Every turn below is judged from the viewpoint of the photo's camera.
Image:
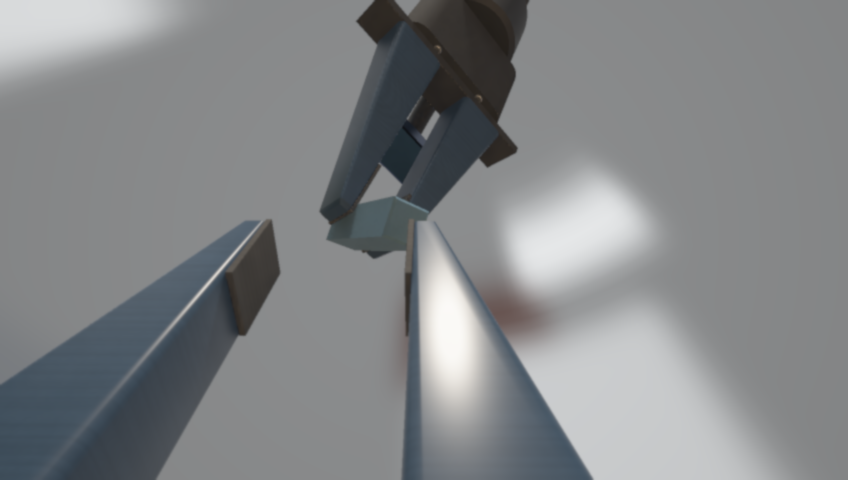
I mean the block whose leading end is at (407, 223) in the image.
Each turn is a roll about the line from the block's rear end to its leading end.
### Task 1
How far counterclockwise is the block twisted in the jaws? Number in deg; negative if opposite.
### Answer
19.0
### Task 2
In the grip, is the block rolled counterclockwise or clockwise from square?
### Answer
counterclockwise
